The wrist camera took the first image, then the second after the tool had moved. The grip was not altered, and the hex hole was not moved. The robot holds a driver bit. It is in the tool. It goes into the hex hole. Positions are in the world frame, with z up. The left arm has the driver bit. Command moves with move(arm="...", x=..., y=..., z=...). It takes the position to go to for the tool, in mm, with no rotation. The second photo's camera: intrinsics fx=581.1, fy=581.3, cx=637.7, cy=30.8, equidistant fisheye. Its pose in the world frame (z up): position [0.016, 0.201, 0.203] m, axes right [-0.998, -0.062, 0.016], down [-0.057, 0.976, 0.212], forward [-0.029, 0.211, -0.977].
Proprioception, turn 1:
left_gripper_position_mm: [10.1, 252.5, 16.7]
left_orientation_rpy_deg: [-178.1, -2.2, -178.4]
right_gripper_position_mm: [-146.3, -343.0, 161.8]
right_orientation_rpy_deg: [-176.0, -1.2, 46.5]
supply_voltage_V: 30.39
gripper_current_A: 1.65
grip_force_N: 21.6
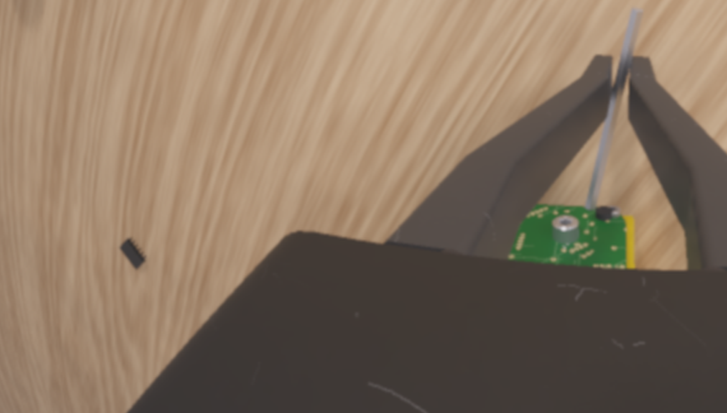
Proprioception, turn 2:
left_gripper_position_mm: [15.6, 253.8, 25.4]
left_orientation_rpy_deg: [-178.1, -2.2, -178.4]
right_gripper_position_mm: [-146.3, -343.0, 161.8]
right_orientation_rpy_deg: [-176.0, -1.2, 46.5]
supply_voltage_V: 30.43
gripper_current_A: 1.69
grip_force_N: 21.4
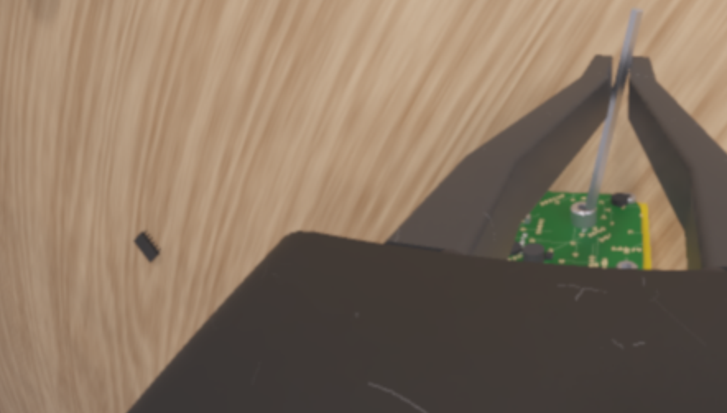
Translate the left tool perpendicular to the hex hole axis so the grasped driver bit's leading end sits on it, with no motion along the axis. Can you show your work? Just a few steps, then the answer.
Now at [15.6, 253.8, 25.4]
Move by [2.3, 0.1, -1.0]
x: 15.6 + 2.3 = 17.9
y: 253.8 + 0.1 = 253.9
z: 25.4 - 1.0 = 24.4
=> move(arm="left", x=17.9, y=253.9, z=24.4)
